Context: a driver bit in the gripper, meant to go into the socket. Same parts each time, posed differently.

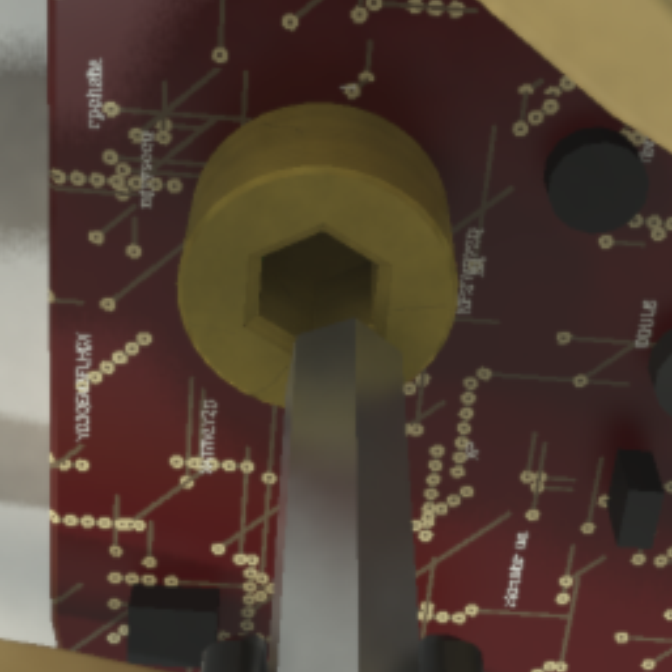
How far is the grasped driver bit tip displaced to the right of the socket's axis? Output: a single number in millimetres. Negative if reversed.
1.8
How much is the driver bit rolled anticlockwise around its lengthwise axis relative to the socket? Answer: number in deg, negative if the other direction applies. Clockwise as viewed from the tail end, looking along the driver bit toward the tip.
-6
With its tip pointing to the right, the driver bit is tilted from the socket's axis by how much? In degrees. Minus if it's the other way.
0
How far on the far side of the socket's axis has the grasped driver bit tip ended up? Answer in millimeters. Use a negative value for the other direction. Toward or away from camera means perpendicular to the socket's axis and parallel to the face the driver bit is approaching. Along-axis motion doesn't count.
5.3

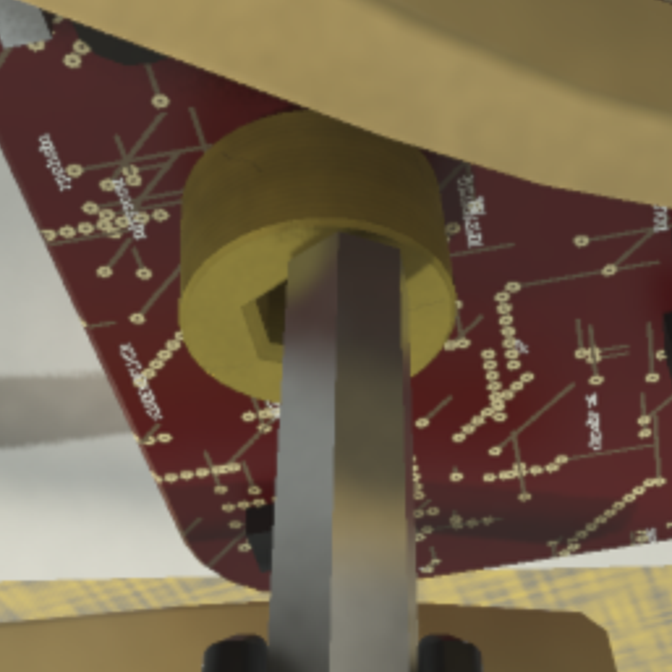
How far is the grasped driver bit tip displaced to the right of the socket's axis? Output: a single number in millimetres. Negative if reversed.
2.3
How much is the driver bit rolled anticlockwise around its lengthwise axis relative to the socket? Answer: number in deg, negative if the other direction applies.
-1
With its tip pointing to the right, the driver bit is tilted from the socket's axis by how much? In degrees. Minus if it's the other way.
4
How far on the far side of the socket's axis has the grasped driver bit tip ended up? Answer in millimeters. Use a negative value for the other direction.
-5.1

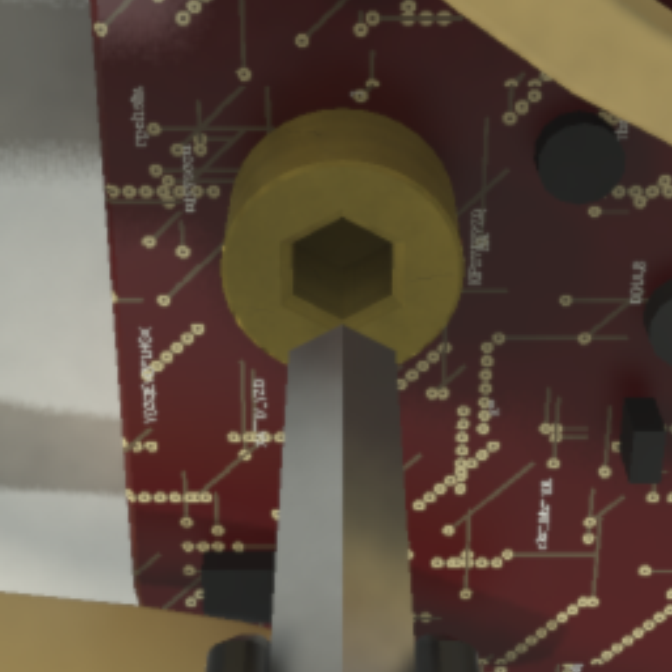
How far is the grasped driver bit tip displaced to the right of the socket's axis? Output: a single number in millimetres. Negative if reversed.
0.0
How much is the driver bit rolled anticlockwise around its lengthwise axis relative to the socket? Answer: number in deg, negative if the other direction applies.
0
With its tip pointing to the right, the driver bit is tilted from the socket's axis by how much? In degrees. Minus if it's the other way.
0
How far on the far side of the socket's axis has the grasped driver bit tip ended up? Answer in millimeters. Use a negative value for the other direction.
0.0
